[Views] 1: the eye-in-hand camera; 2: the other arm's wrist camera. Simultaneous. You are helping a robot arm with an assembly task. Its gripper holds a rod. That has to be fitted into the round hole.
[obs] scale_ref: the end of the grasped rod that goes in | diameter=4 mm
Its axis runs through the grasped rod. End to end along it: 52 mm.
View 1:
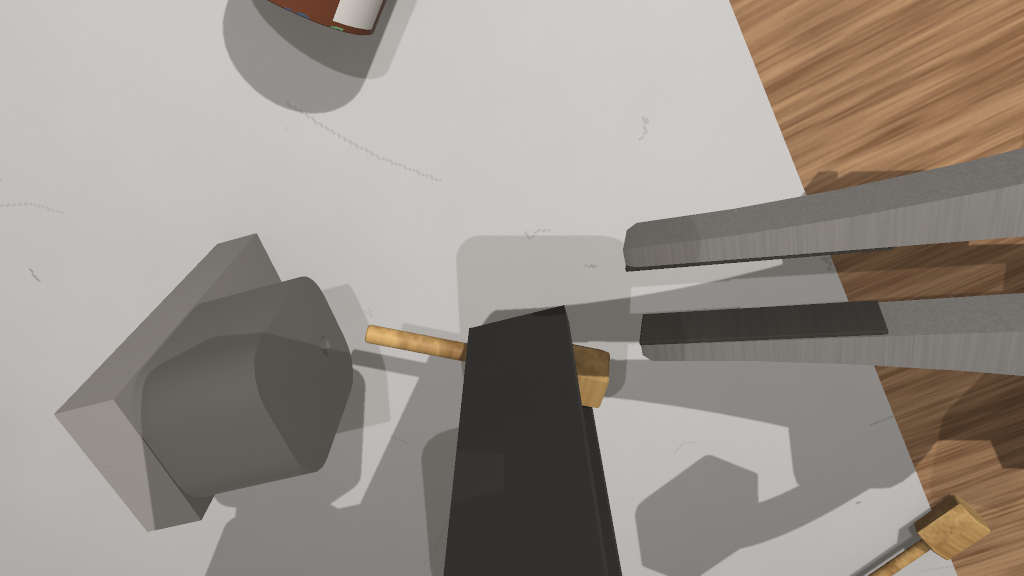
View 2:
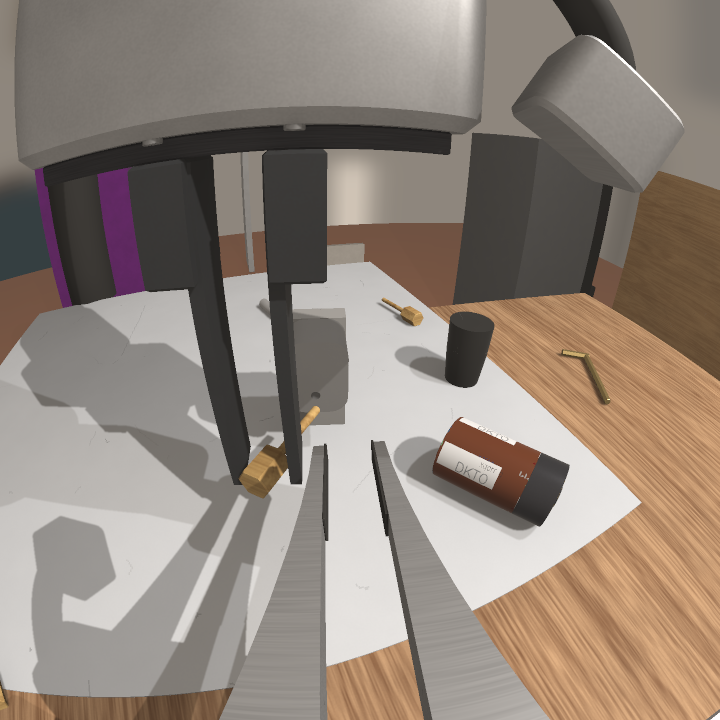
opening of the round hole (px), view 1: (325, 346)
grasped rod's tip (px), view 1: (366, 333)
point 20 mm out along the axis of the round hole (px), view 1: (412, 324)
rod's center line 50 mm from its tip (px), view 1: (591, 376)
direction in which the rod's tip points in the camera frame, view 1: [-0.98, -0.20, -0.08]
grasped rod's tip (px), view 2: (316, 409)
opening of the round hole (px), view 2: (315, 395)
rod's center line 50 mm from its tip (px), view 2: (256, 481)
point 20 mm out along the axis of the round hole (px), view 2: (316, 423)
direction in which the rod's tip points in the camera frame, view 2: [0.38, -0.46, 0.80]
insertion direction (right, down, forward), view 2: [-0.10, -0.53, 0.84]
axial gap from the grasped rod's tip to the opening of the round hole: 9.7 mm
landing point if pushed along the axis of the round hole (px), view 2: (316, 396)
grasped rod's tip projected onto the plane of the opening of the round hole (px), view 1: (324, 343)
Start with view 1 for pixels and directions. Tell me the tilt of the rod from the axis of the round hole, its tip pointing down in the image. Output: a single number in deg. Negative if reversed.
-25
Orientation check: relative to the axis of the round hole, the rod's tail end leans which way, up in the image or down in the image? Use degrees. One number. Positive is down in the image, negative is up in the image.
25
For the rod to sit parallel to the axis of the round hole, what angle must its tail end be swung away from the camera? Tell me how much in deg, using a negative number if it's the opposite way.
-13
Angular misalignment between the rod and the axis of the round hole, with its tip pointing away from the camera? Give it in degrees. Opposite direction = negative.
-13
